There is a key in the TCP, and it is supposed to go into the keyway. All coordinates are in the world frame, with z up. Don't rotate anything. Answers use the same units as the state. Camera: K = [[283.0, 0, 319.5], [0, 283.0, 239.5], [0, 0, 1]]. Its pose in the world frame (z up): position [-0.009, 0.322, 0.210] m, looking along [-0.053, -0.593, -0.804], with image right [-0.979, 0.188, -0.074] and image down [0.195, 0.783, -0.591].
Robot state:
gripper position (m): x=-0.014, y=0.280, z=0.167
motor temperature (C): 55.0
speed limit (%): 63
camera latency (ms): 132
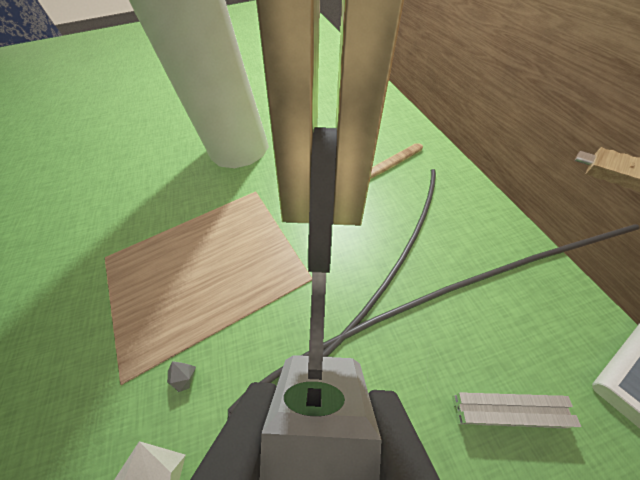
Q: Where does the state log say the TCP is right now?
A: x=-0.014, y=0.280, z=0.167
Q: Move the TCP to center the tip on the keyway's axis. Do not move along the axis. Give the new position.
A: x=-0.014, y=0.280, z=0.167
